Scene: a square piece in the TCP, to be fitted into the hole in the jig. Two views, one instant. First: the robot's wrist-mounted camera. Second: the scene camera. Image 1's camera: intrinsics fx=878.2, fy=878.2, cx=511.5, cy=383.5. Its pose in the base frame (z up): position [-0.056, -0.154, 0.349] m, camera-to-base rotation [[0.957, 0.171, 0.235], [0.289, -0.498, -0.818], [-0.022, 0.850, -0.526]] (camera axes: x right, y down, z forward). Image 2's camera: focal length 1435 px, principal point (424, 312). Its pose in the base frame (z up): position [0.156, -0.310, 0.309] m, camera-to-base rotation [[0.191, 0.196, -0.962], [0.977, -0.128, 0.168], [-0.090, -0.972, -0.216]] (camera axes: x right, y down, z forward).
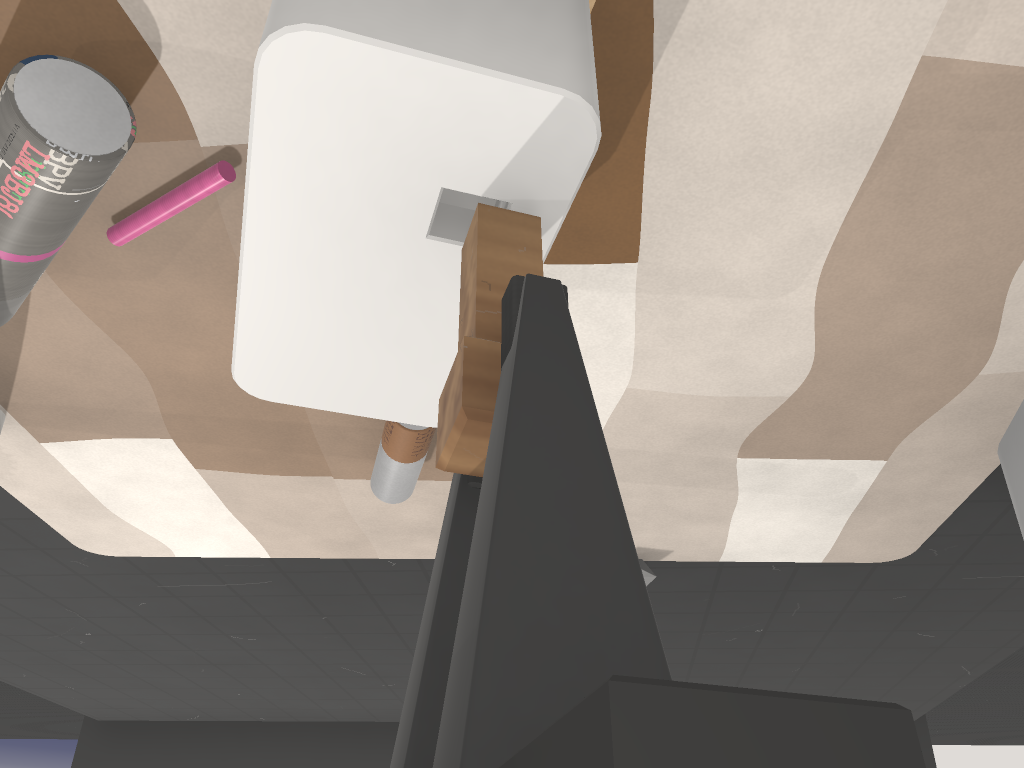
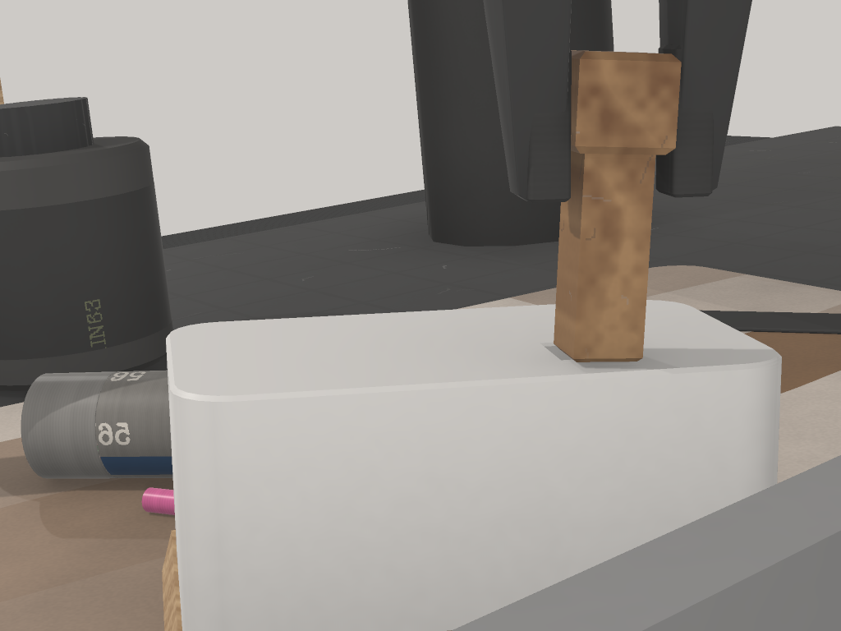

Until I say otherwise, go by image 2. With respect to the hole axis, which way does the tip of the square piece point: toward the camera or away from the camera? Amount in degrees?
toward, 1 degree

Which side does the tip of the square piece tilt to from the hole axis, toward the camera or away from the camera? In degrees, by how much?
toward, 1 degree

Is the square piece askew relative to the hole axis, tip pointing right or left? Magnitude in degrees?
left, 3 degrees

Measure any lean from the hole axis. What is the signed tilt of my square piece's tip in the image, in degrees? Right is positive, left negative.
-3°

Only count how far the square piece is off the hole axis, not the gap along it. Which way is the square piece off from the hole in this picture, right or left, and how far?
Right, 1.4 mm

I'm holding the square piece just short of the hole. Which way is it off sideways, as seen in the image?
Right.

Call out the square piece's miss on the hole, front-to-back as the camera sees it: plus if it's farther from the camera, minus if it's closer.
-5.1 mm

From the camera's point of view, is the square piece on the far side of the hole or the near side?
The near side
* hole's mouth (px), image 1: (468, 221)
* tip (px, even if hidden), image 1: (500, 231)
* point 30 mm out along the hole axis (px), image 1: (461, 379)
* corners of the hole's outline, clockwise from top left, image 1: (443, 189), (508, 204), (490, 250), (428, 237)
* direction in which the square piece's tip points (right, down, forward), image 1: [-0.01, -0.78, 0.63]
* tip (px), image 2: (597, 355)
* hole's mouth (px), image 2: (587, 349)
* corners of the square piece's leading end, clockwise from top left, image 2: (558, 348), (616, 348), (636, 361), (576, 362)
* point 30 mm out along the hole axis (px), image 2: (589, 137)
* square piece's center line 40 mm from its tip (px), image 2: (613, 62)
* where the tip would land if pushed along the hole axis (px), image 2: (597, 357)
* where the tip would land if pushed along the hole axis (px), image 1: (500, 229)

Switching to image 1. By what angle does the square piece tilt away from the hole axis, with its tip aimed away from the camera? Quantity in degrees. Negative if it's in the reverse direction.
+3

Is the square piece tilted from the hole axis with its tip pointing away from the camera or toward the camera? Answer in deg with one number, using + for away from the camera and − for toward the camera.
+3
